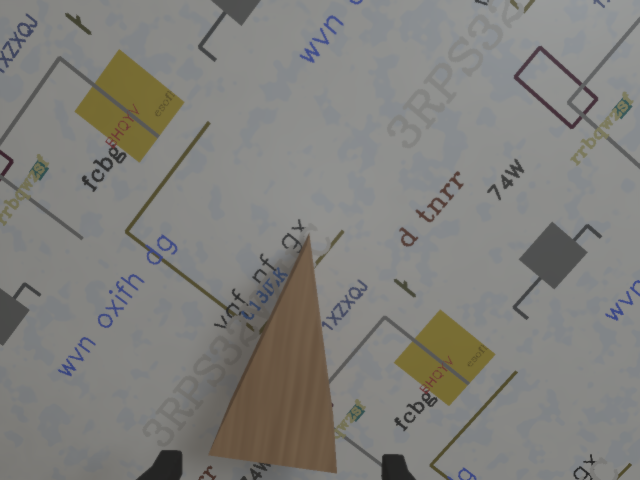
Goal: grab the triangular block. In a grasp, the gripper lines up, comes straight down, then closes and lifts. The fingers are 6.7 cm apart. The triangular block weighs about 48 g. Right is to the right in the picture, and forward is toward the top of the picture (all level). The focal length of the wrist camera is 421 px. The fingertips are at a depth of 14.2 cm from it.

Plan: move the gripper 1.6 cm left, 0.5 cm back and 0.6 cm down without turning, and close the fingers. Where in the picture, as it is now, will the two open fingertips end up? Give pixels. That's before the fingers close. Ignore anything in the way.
(144, 465) and (334, 468)

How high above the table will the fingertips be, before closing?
4.7 cm

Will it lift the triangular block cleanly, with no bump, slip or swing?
No.

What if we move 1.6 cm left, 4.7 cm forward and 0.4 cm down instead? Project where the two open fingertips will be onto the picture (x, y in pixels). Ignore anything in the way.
(132, 323) and (333, 327)
